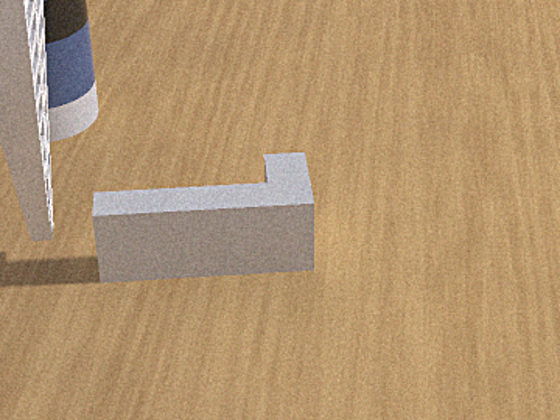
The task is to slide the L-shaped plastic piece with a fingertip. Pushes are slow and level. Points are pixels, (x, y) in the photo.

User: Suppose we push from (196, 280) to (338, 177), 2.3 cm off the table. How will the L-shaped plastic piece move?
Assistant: It slides, and turns counterclockwise by about 25° (seen from above).

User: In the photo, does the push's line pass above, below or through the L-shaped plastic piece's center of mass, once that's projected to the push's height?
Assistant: Below it

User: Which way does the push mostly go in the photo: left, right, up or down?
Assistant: right
